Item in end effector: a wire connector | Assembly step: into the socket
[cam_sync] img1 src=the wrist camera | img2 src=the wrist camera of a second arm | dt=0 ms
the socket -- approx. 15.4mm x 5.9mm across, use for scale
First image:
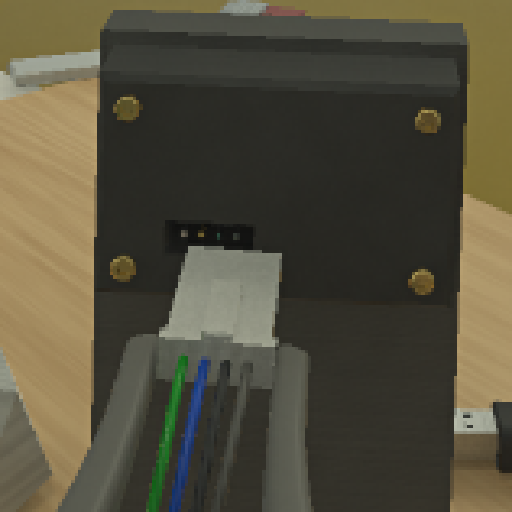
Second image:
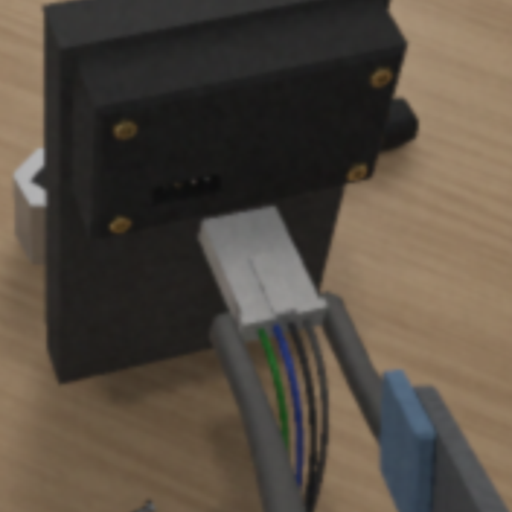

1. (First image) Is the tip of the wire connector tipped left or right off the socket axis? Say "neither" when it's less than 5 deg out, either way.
neither
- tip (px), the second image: [236, 221]
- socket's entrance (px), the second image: [189, 189]
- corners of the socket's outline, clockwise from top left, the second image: [153, 187], [226, 172], [224, 191], [151, 207]

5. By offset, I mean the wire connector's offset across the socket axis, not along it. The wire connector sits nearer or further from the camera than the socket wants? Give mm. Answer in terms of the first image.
Nearer, 3 mm.

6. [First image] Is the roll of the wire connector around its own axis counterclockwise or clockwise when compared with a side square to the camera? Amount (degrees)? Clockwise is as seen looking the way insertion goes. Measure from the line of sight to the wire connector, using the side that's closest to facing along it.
7 deg counterclockwise
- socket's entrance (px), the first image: [208, 239]

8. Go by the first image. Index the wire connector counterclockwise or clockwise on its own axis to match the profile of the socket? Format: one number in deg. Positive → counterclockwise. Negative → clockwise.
2
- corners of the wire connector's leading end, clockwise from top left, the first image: [189, 244], [281, 252], [279, 285], [186, 278]
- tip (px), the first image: [234, 265]

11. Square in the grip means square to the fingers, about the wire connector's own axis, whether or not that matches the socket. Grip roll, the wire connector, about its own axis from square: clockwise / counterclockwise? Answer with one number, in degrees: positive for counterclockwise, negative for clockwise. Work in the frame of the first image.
0
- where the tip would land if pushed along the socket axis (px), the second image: [216, 177]
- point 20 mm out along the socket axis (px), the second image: [222, 266]
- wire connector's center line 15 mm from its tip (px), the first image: [223, 319]
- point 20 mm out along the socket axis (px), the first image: [192, 305]
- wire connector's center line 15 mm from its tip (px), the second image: [263, 280]
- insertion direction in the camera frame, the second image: [-0.29, -0.78, 0.56]
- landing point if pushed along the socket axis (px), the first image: [241, 228]
